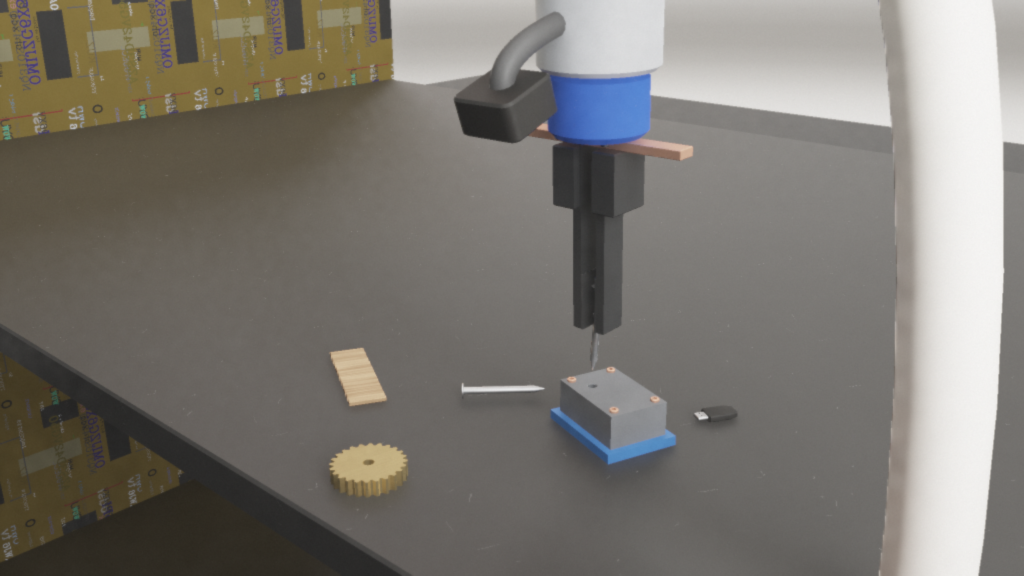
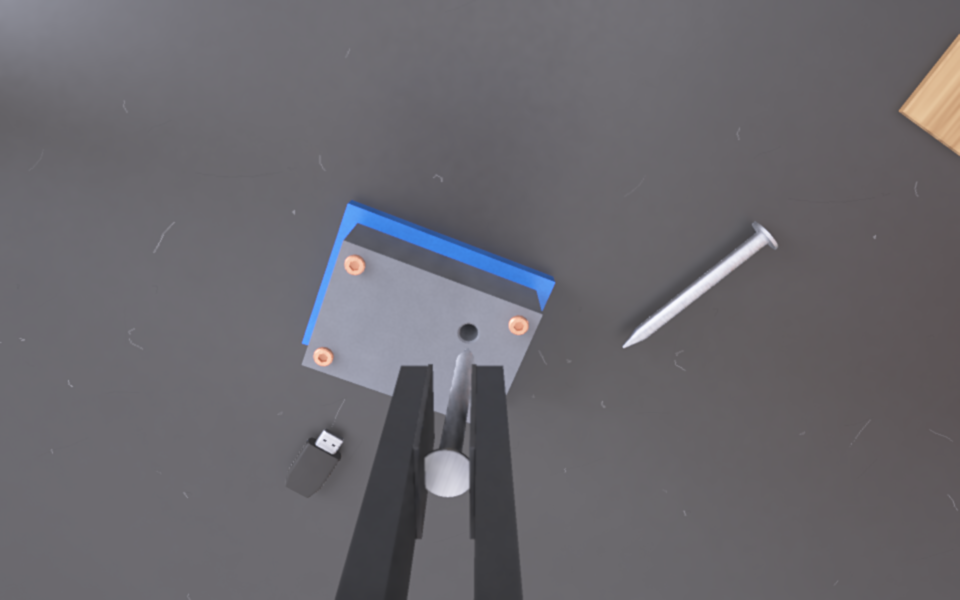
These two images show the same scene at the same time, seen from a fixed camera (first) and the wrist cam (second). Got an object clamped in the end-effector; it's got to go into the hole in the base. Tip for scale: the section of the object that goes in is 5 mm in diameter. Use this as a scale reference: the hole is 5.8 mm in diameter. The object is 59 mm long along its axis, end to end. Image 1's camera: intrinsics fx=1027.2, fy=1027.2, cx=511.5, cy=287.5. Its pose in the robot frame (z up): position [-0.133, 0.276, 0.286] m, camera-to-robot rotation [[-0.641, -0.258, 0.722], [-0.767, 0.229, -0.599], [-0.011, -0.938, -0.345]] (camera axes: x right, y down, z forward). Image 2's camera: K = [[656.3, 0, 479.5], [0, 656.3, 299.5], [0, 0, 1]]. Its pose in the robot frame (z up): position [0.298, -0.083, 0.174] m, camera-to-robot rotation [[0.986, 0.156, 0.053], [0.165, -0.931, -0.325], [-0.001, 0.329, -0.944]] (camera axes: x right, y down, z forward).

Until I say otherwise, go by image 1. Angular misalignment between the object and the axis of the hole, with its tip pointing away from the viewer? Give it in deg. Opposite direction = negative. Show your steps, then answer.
If it were straight, the object would be seen about 65° from end-on
It's seen about 65° from end-on
Its rear end leans 65 - 65 = 0°
=> 0
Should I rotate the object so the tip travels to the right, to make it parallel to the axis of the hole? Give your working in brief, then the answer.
Tip at x=592, y=369
20 mm back along its center line: x=595, y=341
If it were straight, that would be at x=593, y=341
The difference has a component of 2.0 px to the right
At about 1.54 px/mm, that's 2.0 / 1.54 = 1.3 mm
Its rear end leans asin(1.3 / 20) = 4° that way, so its tip points to the left
=> yes
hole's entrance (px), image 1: x=592, y=385
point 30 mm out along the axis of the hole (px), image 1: x=593, y=343
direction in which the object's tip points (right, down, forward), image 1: [-0.05, 0.93, 0.36]
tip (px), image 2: x=468, y=348
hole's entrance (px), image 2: x=468, y=333
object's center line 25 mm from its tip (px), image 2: x=460, y=391
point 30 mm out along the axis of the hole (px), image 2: x=466, y=377
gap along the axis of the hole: 11.5 mm
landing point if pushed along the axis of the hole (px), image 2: x=468, y=333
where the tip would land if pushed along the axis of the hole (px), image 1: x=592, y=385
